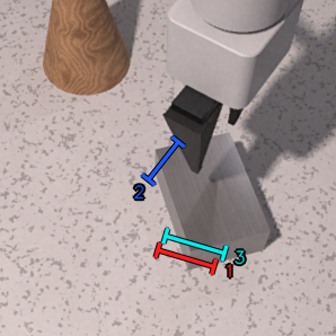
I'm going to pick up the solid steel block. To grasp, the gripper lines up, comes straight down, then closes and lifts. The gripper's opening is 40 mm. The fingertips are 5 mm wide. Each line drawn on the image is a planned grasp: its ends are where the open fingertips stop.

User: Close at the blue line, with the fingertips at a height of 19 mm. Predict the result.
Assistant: It slips out as the fingers close.
